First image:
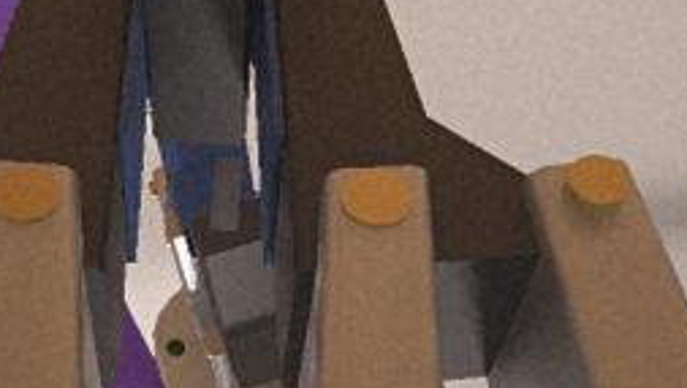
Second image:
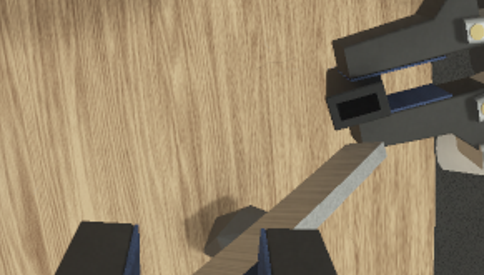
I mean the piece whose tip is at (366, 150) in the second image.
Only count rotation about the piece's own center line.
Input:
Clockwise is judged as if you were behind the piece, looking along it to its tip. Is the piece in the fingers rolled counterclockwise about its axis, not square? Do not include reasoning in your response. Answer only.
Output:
yes
